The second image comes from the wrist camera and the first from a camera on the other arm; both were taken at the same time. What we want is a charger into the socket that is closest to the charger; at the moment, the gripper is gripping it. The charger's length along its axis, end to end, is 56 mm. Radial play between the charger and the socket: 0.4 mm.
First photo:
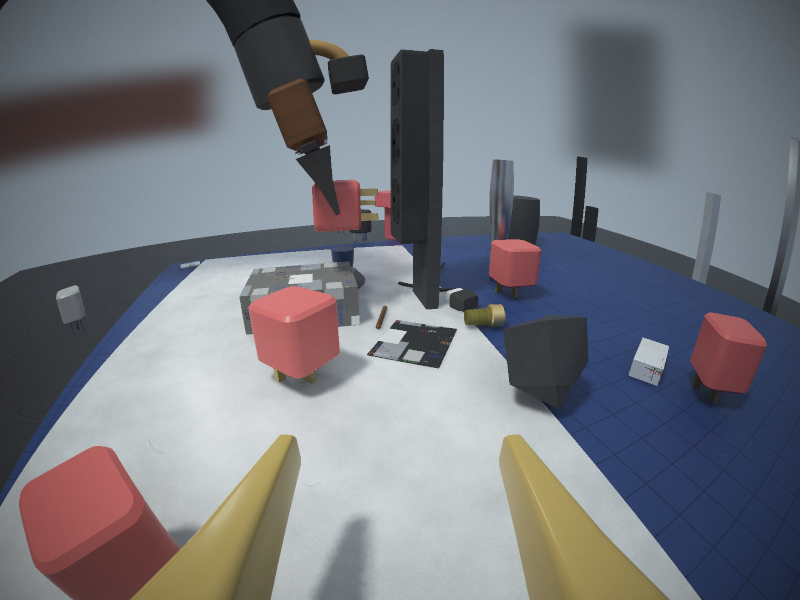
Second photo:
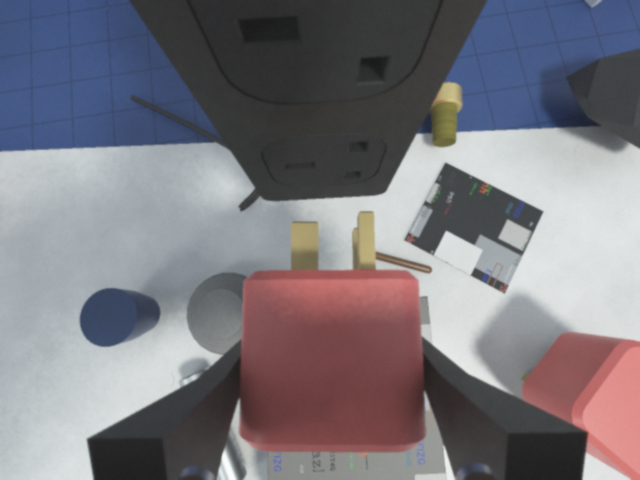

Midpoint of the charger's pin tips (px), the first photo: (376, 203)
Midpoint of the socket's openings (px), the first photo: (395, 201)
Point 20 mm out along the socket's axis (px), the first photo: (374, 201)
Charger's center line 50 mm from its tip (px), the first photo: (321, 205)
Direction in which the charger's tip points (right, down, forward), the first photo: [0.98, -0.07, 0.16]
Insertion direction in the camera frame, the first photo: [0.98, -0.08, 0.20]
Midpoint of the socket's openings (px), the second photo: (324, 165)
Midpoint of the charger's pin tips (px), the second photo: (329, 222)
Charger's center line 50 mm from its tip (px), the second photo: (331, 398)
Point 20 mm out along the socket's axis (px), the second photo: (327, 228)
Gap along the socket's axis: 17.8 mm
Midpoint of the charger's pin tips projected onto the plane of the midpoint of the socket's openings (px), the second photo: (326, 166)
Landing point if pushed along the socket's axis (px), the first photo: (395, 202)

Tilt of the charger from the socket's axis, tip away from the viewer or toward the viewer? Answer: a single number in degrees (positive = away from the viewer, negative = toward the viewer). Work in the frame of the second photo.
0

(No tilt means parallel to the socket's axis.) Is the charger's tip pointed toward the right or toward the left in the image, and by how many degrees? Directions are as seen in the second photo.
Toward the right, 3°

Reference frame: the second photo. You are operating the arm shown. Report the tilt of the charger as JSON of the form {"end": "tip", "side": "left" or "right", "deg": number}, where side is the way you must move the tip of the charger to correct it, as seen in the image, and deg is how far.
{"end": "tip", "side": "left", "deg": 3}

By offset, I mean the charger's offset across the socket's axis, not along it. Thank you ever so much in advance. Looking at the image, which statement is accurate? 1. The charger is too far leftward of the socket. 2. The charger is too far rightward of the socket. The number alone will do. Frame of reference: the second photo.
2

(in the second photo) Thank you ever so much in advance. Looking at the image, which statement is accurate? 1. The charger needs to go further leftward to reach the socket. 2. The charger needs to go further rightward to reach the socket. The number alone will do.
1

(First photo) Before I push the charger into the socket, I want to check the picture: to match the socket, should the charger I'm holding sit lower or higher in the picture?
higher
